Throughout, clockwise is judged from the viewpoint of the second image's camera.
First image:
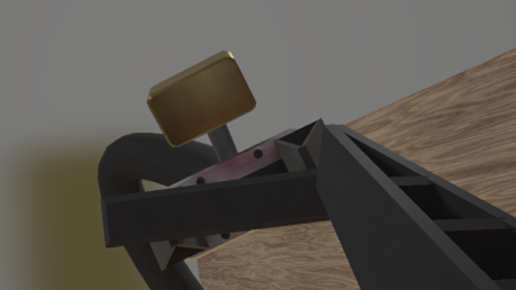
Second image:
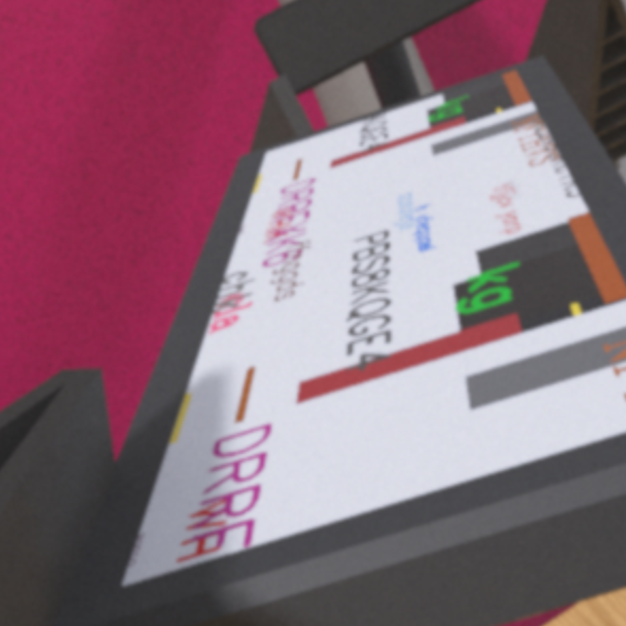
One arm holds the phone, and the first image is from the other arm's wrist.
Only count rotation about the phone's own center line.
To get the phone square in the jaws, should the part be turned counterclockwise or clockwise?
Clockwise
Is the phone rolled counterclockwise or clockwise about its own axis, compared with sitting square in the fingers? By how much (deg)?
18° counterclockwise
